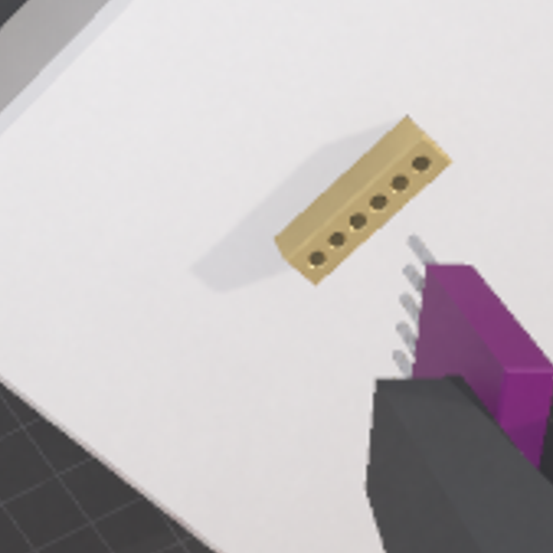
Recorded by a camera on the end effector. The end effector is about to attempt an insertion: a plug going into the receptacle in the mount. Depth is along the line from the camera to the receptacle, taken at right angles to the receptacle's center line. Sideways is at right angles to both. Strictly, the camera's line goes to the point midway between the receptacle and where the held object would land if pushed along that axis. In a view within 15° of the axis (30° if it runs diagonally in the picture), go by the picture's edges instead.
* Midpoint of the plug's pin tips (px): (403, 312)
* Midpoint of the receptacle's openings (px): (368, 212)
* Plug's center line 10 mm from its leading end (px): (442, 370)
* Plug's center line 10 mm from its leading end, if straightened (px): (439, 368)
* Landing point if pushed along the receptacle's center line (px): (346, 222)
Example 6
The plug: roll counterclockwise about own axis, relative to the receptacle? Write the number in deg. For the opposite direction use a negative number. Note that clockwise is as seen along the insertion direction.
41
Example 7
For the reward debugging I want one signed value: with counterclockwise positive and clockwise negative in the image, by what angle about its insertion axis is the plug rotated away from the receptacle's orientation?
41°
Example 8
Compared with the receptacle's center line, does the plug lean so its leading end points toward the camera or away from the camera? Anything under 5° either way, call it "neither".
neither
